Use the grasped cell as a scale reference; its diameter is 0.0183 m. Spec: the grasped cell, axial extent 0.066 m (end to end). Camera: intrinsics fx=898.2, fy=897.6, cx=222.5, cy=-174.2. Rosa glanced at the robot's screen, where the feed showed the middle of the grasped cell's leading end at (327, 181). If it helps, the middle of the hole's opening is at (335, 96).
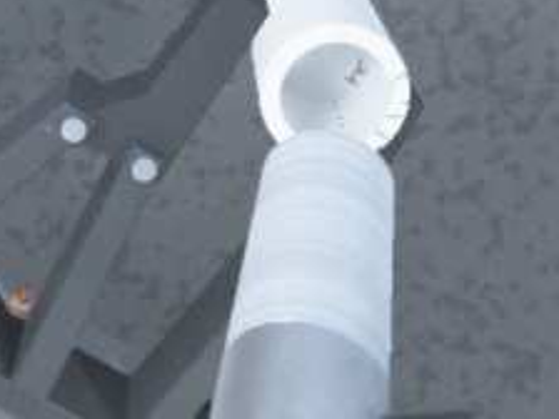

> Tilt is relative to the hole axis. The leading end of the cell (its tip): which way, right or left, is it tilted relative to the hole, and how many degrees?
Right, 16°
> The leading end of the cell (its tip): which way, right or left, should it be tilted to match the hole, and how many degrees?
Left, 16°
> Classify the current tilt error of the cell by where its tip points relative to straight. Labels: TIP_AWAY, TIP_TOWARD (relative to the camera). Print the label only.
TIP_TOWARD
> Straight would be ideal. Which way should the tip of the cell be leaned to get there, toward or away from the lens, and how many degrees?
Away from the lens, 7°
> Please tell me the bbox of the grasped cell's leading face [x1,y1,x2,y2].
[263, 127, 393, 232]
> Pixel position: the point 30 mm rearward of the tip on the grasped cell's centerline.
(305, 373)
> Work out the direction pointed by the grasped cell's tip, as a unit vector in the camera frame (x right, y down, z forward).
[0.19, -0.34, 0.92]
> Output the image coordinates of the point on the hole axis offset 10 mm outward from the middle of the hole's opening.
(345, 124)
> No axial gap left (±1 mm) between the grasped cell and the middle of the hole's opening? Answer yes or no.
No
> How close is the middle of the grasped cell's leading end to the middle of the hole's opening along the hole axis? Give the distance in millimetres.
25.3 mm
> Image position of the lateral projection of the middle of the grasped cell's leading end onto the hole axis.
(363, 176)
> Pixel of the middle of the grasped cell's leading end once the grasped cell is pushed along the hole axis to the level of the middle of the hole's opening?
(305, 99)
